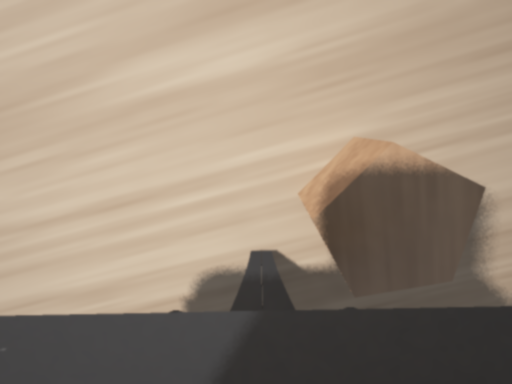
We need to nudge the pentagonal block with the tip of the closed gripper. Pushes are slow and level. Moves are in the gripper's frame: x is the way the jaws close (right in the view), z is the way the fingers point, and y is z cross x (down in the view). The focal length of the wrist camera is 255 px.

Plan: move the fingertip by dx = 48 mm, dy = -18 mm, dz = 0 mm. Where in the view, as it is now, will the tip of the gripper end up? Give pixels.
(372, 216)

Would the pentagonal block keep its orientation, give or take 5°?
No

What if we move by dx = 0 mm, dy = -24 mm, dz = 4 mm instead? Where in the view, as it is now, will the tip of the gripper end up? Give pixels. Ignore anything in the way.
(259, 204)

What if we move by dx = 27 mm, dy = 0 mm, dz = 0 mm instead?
(322, 256)
